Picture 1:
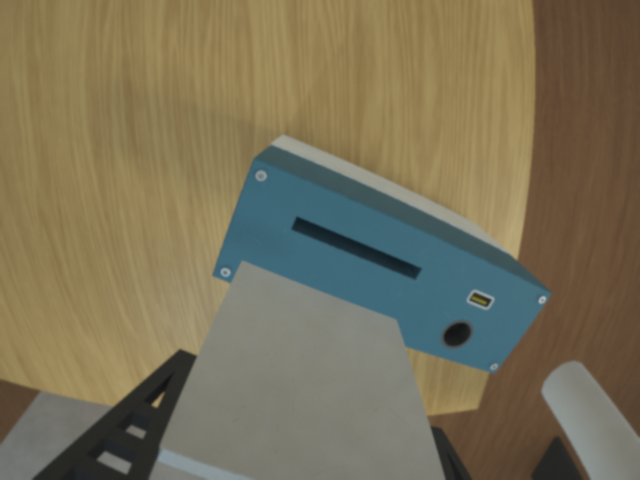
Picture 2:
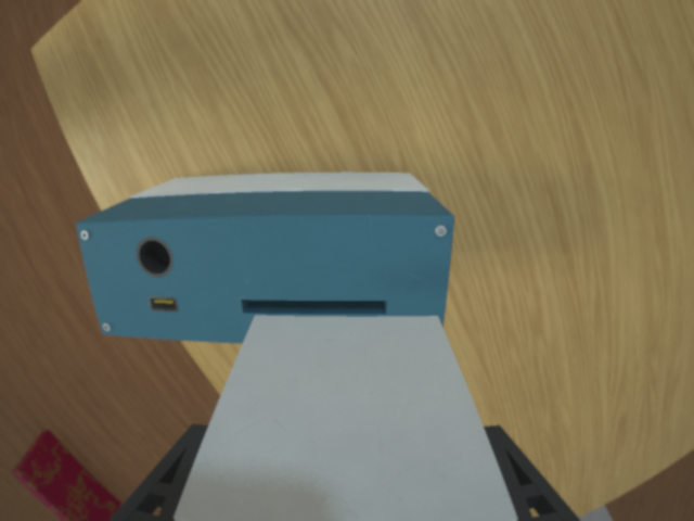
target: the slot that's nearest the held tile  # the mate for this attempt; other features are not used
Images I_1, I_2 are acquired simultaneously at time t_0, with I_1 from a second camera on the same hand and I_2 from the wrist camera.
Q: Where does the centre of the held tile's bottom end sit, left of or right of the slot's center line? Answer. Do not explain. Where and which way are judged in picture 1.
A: left

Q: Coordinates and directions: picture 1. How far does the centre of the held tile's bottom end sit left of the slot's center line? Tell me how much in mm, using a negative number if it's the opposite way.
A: 17.4

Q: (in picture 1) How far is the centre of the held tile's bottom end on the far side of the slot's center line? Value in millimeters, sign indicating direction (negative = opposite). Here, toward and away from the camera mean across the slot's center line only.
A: 2.5

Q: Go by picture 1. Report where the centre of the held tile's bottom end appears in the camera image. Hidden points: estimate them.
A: (319, 297)

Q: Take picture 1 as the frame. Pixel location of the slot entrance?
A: (359, 249)

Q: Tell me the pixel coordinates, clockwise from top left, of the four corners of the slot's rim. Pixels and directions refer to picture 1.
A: (296, 216), (422, 268), (415, 280), (290, 229)

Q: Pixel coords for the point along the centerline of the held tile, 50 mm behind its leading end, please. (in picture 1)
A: (318, 403)

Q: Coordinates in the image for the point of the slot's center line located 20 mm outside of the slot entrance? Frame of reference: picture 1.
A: (364, 270)

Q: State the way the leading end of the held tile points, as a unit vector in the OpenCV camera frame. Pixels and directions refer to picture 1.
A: [0.00, -0.36, 0.93]

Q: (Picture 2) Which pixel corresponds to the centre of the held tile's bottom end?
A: (346, 323)

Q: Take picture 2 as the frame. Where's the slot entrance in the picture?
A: (313, 307)

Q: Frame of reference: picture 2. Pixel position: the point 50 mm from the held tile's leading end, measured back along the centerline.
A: (345, 437)

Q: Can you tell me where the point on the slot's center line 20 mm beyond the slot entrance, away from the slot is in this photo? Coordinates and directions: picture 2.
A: (309, 332)

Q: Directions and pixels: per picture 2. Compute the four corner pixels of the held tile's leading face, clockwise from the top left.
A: (255, 314), (437, 315), (436, 329), (256, 328)

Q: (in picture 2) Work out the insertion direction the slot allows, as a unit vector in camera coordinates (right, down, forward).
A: [0.00, -0.35, 0.94]

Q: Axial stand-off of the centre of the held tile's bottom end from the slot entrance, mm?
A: 32.4 mm

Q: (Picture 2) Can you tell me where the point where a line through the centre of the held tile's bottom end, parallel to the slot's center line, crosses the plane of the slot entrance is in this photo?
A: (346, 283)

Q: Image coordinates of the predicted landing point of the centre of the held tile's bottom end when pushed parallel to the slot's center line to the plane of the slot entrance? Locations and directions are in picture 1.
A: (319, 260)
